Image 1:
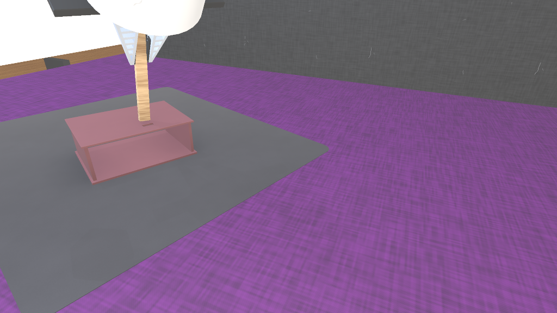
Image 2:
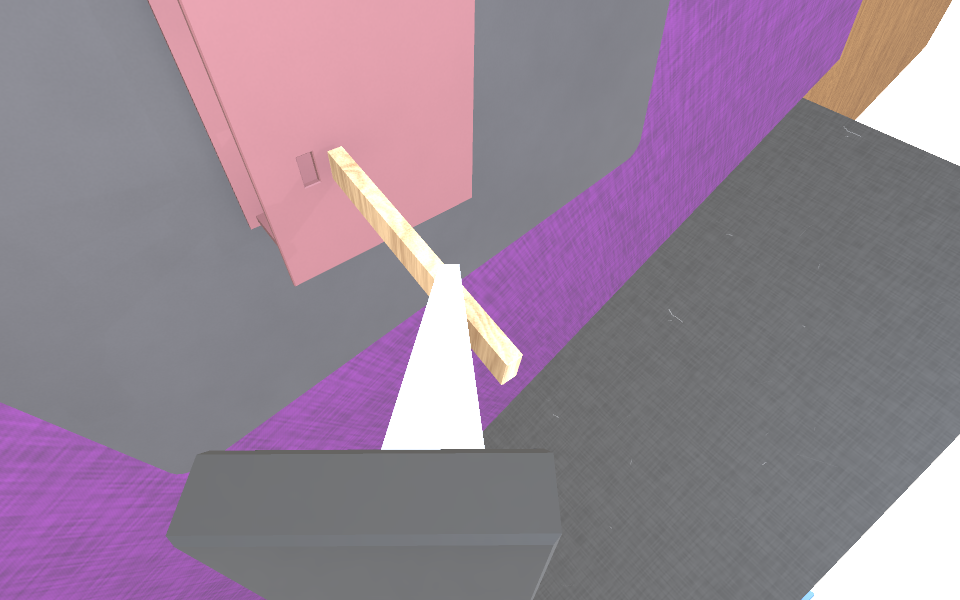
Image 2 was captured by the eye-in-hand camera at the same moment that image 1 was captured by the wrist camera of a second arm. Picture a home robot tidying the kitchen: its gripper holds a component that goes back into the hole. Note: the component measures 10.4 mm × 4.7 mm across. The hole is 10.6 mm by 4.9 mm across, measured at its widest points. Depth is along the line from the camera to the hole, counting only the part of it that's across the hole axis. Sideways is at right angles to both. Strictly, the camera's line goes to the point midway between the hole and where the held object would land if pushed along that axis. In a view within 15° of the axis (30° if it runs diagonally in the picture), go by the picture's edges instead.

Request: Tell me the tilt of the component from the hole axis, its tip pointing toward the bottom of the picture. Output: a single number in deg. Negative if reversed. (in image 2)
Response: -4.5
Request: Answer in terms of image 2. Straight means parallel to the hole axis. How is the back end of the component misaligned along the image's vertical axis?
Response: Tilted down
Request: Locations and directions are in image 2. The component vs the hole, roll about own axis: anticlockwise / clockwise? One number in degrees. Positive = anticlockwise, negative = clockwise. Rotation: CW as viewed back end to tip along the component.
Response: 0.3
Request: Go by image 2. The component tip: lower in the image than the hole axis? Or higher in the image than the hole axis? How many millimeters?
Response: higher, 7.6 mm
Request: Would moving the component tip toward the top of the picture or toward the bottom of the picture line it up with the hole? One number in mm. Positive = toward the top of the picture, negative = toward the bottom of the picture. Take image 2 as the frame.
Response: -7.6
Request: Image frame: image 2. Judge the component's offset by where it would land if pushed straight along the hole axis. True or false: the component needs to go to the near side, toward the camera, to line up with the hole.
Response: True
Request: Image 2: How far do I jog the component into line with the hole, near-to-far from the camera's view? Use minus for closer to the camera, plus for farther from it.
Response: -3.3 mm
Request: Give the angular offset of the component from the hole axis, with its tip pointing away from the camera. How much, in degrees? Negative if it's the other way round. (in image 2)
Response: -4.1
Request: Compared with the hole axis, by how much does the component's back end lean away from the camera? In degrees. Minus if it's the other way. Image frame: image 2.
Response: 4.1
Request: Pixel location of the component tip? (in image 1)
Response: (144, 120)
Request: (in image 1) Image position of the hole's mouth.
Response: (148, 124)
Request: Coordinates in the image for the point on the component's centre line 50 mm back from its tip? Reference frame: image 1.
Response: (141, 71)
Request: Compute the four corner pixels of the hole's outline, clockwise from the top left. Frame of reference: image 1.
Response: (142, 124), (152, 122), (154, 124), (143, 126)
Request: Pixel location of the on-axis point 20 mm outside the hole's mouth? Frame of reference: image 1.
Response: (144, 105)
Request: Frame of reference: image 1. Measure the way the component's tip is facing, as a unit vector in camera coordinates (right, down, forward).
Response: [-0.13, 0.89, 0.44]
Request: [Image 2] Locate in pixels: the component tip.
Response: (336, 162)
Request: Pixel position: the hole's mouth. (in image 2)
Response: (308, 170)
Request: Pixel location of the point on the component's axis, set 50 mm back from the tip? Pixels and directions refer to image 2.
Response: (428, 270)
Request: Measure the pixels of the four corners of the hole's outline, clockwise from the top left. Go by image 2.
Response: (296, 158), (312, 152), (320, 181), (305, 187)
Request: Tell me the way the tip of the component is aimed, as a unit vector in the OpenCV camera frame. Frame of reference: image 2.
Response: [-0.60, -0.69, 0.41]
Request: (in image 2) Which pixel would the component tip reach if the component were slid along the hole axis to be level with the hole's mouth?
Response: (333, 158)
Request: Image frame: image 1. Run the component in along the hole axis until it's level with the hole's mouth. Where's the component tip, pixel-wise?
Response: (144, 122)
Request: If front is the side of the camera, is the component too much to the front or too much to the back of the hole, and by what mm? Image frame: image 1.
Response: Too much to the back, 7.9 mm.
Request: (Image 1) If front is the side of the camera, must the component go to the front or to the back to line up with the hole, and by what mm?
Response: To the front, 7.9 mm.
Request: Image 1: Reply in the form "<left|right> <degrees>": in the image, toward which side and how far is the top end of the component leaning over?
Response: right 6.0
